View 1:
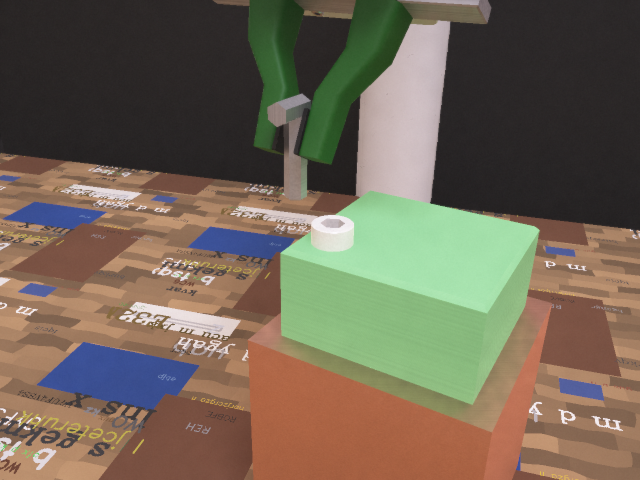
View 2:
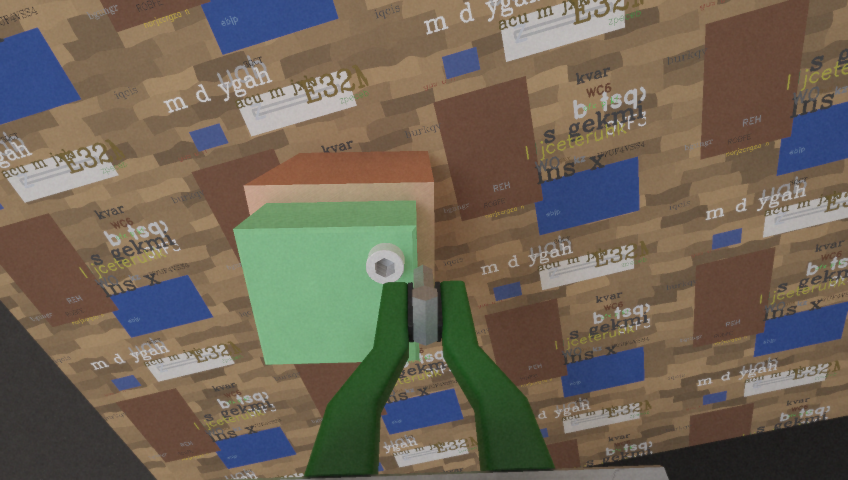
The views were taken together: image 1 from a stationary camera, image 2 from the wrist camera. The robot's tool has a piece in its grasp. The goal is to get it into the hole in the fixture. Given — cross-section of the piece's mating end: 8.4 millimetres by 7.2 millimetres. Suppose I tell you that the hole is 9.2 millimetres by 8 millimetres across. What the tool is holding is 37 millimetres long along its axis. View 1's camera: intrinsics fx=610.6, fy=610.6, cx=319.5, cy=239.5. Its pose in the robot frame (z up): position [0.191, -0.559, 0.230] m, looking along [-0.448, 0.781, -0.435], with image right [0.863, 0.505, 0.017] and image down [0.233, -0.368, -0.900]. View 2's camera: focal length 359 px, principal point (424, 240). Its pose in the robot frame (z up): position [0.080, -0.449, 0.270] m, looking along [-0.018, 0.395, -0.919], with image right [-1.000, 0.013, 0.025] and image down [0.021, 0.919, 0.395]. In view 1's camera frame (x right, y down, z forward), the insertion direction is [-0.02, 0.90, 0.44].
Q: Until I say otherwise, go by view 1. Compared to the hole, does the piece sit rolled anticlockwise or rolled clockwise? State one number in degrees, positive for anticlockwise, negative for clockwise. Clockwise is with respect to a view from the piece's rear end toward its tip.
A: 0
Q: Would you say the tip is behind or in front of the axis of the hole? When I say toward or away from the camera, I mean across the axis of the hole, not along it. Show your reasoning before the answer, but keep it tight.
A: View 1: tip at (295, 197), hole at (332, 223)
View 2: tip at (422, 273), hole at (384, 267)
Let g be the gap along the axis, d the offset away from view 1's camera, and s the offset to the right in view 1
s ≈ -13.7 mm
In view 1 it looks 9.2 mm out along the axis: 0.91 g + 0.41 d + 0.01 s = 9.2
In view 2 it looks 14.9 mm across the axis (right is positive): 0.67 d - 0.75 s = 14.9
Solving: g = 7.2 mm, d = 6.9 mm
Final answer: behind
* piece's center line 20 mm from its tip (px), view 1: (295, 144)
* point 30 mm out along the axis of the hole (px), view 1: (335, 143)
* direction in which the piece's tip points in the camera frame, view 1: [-0.02, 0.90, 0.44]
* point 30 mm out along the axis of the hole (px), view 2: (378, 310)
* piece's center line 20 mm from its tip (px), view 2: (424, 301)
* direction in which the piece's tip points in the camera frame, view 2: [-0.02, -0.39, 0.92]
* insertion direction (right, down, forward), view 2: [-0.02, -0.39, 0.92]
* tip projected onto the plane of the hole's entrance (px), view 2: (422, 265)
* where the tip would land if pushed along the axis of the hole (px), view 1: (295, 214)
